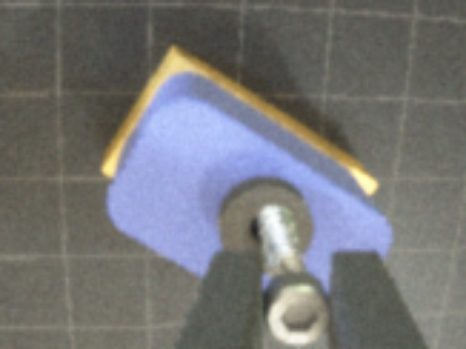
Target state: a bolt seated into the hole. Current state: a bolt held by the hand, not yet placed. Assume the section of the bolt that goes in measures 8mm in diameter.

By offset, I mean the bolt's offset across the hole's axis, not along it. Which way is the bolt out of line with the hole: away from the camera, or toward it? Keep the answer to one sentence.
It is out of line toward the camera.
